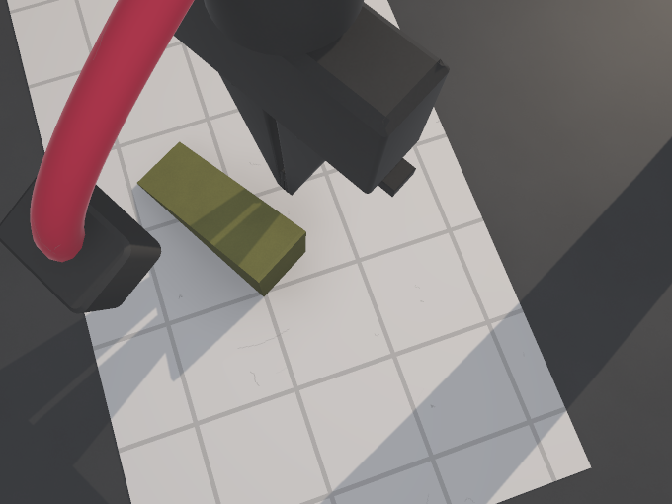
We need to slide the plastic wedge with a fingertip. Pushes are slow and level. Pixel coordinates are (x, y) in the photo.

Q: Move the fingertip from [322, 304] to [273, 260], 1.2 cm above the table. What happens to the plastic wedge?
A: It slides along with almost no turn.
